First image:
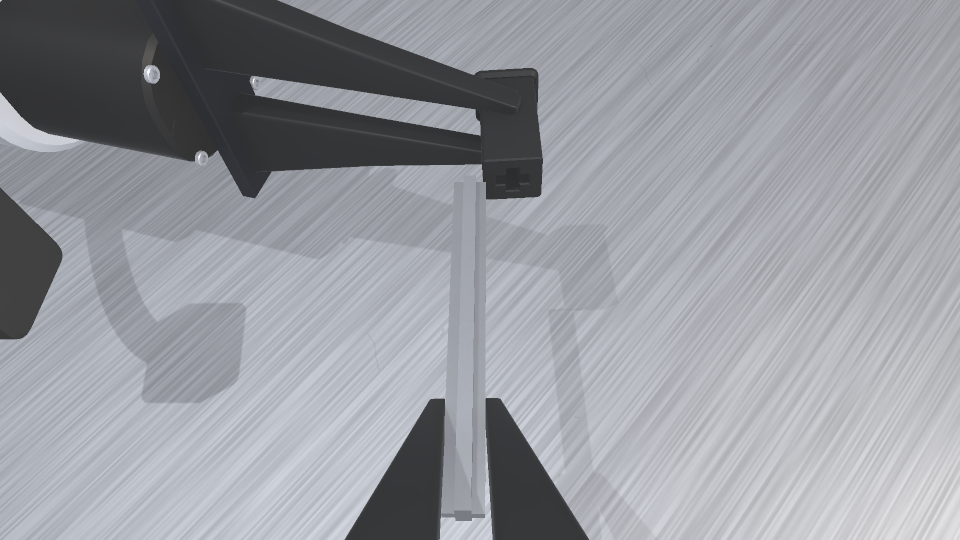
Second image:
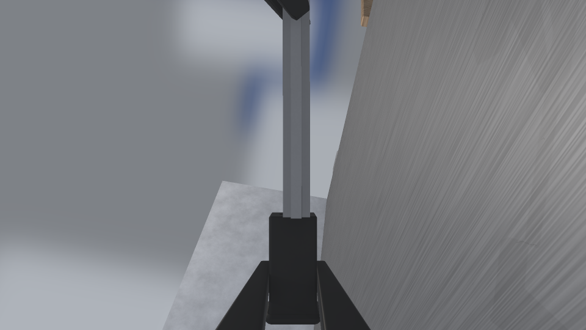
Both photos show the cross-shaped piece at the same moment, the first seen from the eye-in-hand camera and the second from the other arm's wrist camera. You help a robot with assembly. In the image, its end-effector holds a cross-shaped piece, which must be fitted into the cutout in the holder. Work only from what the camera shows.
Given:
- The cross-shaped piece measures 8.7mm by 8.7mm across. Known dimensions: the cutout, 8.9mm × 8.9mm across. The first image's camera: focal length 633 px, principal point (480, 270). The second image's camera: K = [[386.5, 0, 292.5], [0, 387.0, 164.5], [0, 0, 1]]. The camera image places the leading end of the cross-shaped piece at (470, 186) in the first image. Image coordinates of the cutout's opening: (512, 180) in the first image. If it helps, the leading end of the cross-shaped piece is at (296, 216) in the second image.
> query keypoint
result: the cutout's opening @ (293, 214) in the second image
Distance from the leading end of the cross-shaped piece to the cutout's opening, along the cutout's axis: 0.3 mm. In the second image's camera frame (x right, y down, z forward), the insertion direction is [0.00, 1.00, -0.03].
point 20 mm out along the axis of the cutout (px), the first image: (517, 238)
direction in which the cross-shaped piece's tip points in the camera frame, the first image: [0.01, -0.83, 0.56]
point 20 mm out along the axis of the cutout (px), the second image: (293, 158)
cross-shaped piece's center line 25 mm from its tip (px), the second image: (296, 139)
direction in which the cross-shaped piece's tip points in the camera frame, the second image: [0.00, 1.00, 0.00]
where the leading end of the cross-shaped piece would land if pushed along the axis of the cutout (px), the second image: (296, 217)
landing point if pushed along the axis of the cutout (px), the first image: (470, 185)
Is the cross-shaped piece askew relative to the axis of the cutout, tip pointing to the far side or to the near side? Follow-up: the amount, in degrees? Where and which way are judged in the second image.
2° to the far side
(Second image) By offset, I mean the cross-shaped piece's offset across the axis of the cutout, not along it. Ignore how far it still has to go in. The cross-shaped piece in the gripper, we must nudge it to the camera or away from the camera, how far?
Away from the camera, 12 mm.
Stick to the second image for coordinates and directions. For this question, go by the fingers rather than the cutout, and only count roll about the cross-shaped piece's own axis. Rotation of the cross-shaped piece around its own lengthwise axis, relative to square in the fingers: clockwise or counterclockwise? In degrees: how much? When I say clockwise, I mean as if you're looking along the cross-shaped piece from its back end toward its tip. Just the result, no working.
1° counterclockwise
